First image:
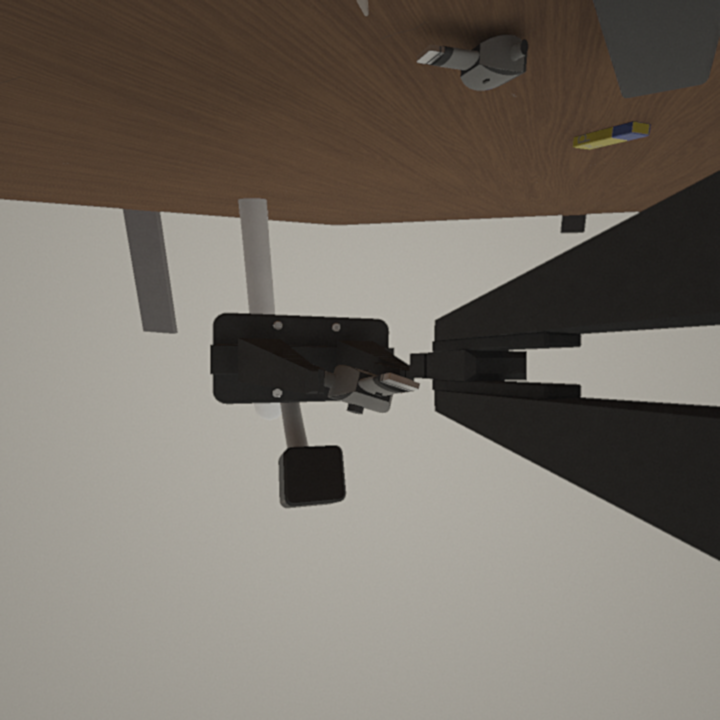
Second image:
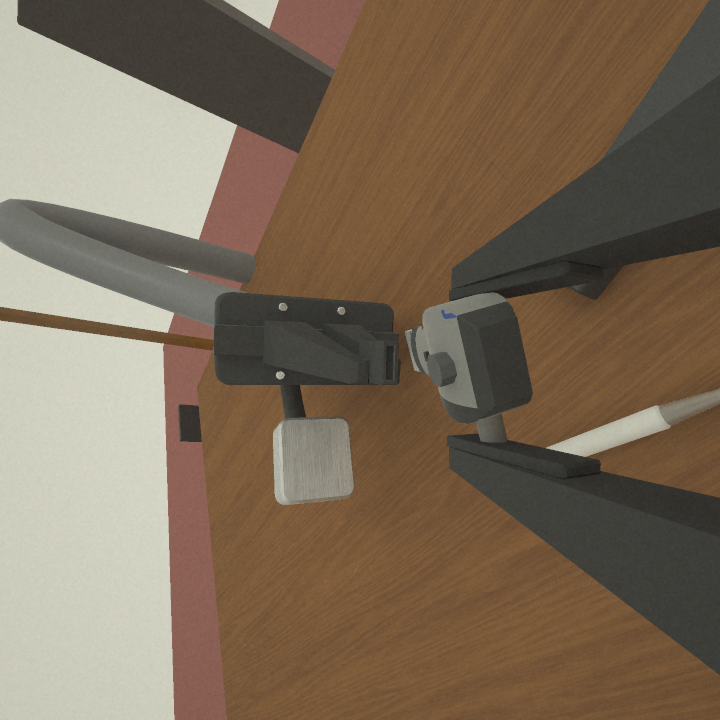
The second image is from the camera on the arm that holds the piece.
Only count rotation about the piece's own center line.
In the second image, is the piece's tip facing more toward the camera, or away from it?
Away
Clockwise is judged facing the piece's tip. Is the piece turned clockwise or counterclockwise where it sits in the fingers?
Clockwise
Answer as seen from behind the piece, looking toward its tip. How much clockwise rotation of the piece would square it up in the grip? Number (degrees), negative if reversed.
17.0
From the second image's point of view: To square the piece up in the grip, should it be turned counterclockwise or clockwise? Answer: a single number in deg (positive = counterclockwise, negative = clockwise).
-17.0
